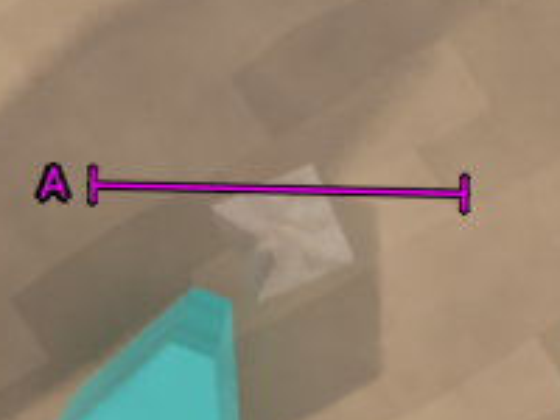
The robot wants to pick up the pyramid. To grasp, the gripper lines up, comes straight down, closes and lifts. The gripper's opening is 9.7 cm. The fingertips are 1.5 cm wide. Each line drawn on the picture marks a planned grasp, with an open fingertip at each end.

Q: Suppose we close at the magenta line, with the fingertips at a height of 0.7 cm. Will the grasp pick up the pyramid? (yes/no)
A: no
